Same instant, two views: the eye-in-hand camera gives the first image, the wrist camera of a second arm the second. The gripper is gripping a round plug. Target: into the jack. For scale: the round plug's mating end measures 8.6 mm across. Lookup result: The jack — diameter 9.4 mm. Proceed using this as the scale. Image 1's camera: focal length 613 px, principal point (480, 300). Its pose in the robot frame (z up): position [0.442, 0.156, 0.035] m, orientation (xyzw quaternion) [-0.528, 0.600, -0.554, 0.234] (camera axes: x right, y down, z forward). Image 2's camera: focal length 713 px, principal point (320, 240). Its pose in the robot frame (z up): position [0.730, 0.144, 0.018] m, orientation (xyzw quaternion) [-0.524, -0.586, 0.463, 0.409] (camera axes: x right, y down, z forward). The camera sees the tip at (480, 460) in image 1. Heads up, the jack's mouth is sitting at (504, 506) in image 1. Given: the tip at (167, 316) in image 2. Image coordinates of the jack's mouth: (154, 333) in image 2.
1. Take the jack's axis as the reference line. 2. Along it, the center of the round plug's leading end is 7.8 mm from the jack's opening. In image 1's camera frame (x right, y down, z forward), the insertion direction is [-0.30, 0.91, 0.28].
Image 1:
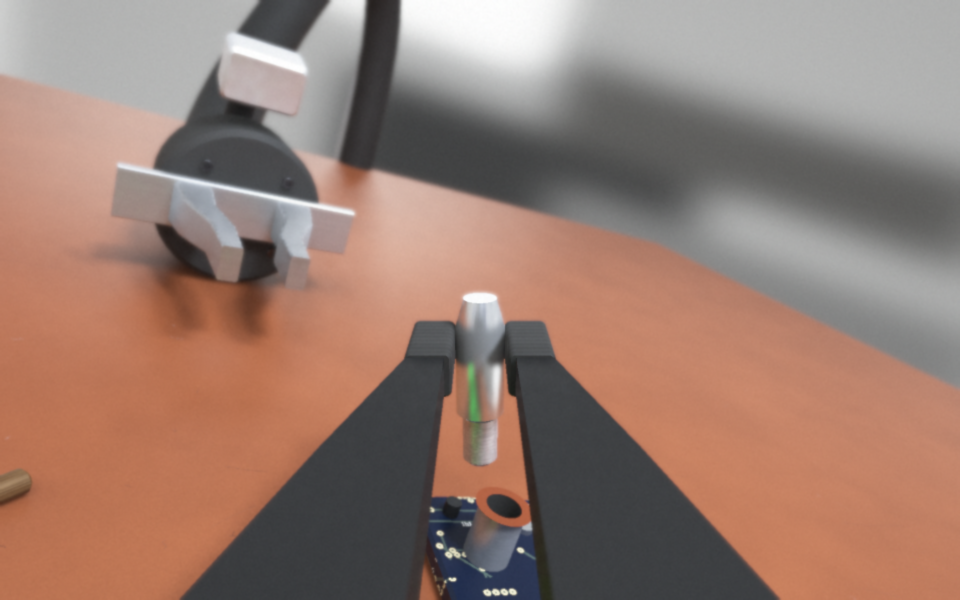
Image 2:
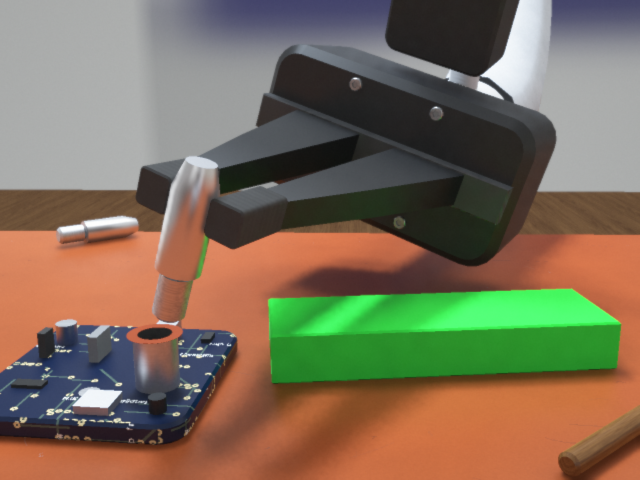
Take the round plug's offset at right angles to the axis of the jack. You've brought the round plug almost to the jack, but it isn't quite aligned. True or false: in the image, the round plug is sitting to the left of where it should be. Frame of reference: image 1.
True

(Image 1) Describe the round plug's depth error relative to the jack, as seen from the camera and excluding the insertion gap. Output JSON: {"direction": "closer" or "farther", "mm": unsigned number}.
{"direction": "farther", "mm": 3}

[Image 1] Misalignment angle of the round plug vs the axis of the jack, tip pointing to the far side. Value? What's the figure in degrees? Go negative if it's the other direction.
4

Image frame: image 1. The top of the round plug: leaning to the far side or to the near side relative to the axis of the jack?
near side

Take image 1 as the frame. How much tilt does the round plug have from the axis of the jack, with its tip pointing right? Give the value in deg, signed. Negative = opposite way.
17

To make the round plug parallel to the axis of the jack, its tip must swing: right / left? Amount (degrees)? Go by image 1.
left, 17°
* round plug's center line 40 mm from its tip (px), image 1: (480, 309)
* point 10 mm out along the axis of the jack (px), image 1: (517, 472)
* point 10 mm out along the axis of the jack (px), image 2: (152, 298)
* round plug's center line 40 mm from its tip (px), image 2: (199, 173)
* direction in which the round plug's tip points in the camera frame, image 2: [-0.27, 0.89, 0.36]
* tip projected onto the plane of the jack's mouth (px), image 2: (169, 345)
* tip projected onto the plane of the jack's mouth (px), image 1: (470, 485)

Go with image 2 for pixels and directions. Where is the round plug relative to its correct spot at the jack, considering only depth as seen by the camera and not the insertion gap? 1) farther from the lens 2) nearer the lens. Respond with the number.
2

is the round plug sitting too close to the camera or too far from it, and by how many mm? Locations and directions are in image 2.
too close to the camera, 9 mm

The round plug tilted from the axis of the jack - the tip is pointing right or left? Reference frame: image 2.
left
